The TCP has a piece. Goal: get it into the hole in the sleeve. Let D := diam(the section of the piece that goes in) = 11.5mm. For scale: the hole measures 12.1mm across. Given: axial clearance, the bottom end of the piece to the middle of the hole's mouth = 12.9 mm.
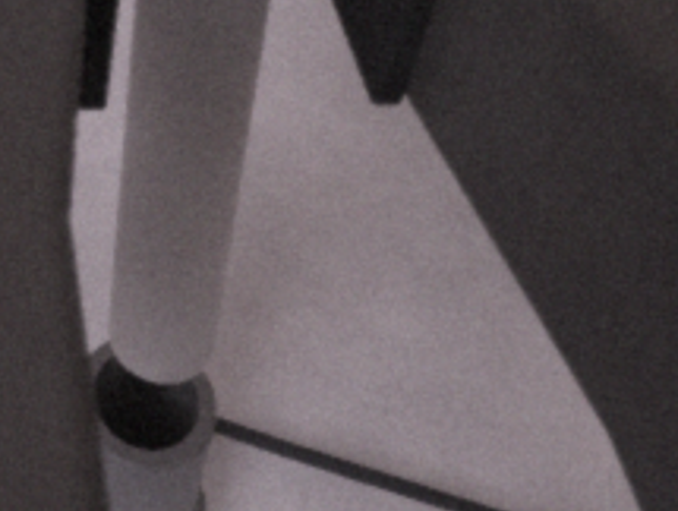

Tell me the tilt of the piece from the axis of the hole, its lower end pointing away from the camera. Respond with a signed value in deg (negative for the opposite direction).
-2
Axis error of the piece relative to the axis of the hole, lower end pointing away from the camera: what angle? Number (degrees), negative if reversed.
-2
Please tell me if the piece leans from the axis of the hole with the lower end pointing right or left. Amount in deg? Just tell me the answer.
Right, 2 degrees
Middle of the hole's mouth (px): (146, 398)
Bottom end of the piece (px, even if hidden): (160, 337)
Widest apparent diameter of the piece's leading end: 97 px
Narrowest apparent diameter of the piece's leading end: 81 px
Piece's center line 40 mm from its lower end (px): (191, 78)
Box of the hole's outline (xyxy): [93, 348, 198, 450]
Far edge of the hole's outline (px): (155, 351)
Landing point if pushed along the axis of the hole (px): (148, 399)
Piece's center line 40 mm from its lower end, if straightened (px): (207, 92)
